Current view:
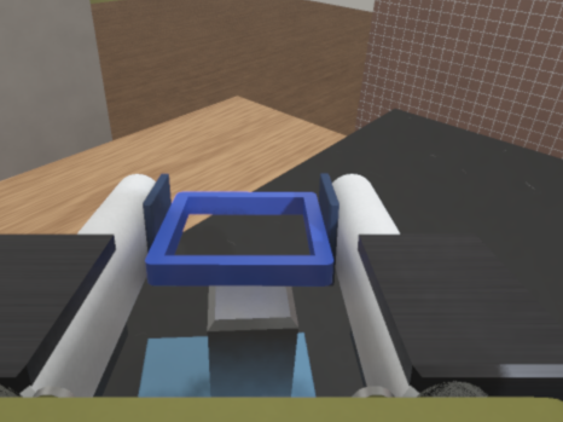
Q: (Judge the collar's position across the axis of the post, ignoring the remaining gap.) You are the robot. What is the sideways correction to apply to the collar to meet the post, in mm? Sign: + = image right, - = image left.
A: +2.2 mm
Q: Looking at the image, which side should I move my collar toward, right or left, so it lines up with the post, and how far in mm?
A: Right, 2.2 mm
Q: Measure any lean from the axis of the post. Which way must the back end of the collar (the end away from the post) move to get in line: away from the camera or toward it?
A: Toward it
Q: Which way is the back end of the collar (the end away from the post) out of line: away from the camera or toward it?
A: Away from the camera
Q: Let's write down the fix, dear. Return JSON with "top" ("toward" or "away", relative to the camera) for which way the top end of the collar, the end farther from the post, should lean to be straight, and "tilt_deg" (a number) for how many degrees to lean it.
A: {"top": "toward", "tilt_deg": 10}
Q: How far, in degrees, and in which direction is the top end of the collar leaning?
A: 2° to the left
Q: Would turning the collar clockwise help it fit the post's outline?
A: No.
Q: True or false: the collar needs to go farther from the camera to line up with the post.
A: True
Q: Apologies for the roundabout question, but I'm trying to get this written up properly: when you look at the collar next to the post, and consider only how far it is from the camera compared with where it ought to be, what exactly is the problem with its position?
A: It's too close to the camera
